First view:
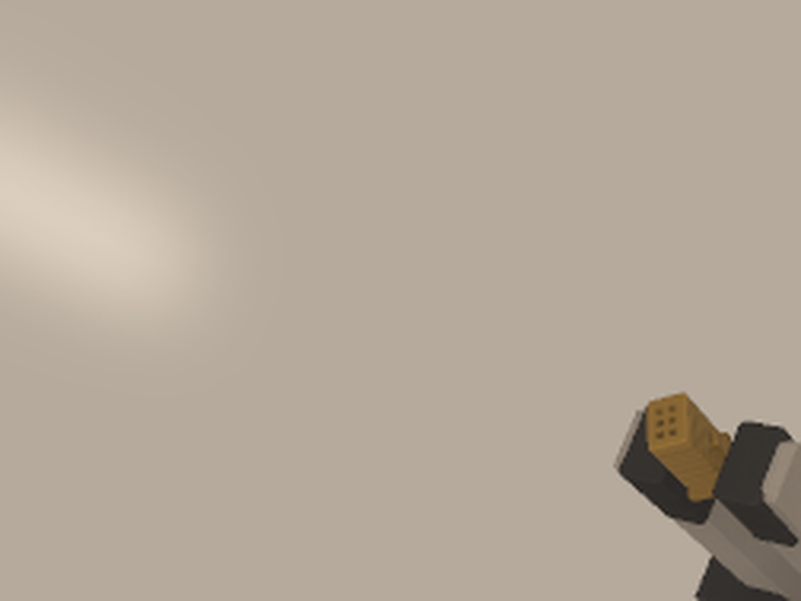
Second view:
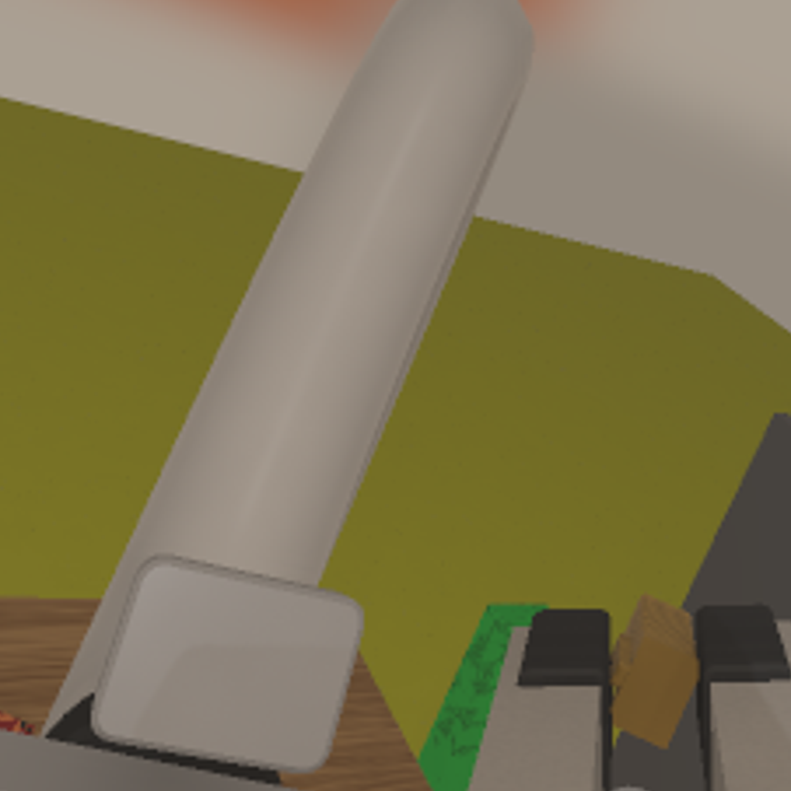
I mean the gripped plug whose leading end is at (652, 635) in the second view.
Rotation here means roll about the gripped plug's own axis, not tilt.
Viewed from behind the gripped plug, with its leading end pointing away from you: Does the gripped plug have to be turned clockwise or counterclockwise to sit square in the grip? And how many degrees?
26 degrees counterclockwise
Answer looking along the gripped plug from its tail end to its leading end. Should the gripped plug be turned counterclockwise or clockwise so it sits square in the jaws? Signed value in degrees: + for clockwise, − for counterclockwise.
-26
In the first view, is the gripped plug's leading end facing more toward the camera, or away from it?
toward
